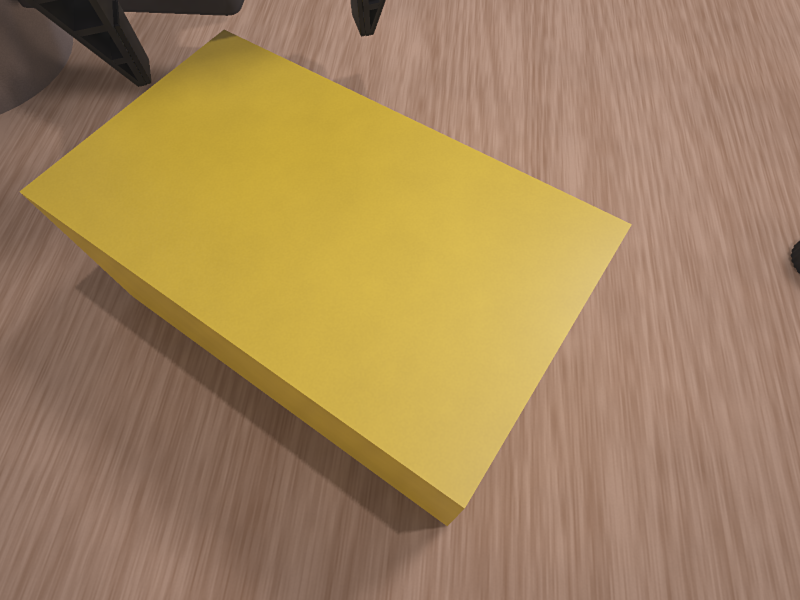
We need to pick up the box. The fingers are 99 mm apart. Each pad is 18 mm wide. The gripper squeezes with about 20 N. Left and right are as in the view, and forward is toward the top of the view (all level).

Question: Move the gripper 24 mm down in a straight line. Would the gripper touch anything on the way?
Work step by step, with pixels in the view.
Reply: Path of the gripper's tip: [255, 48] to [268, 90]
Height above the table: 65 mm to 40 mm
Nothing is in the way.
Answer: No
